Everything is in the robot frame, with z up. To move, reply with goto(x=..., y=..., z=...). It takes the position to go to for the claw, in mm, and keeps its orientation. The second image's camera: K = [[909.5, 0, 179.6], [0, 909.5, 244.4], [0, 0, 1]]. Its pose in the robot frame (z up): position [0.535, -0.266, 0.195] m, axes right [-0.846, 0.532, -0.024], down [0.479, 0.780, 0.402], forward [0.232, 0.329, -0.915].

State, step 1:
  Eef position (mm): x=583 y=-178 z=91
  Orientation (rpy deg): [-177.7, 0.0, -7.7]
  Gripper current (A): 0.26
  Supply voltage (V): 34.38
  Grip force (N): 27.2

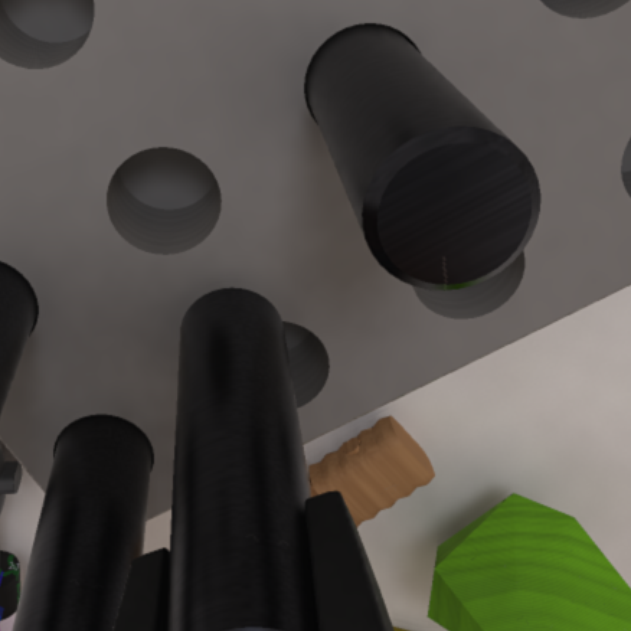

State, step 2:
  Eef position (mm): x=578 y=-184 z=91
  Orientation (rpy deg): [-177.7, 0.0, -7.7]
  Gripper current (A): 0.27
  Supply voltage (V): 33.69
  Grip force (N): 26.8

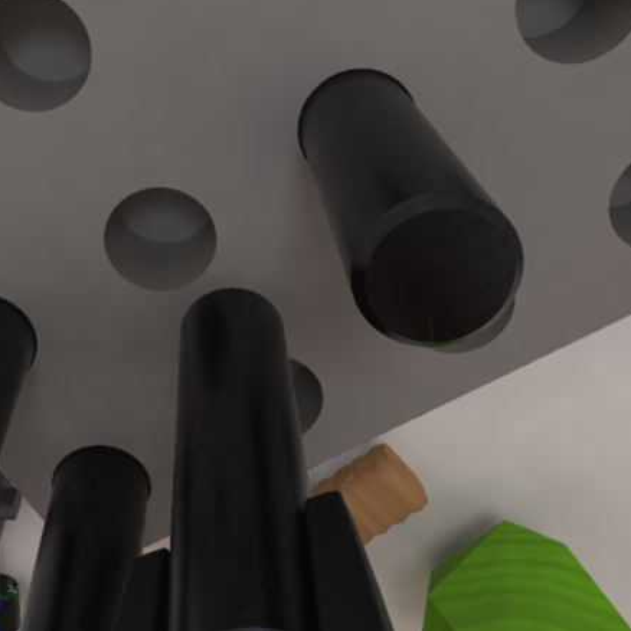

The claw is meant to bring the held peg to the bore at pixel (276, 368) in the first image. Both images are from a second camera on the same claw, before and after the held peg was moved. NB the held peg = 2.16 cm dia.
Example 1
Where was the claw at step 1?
x=583 y=-178 z=91
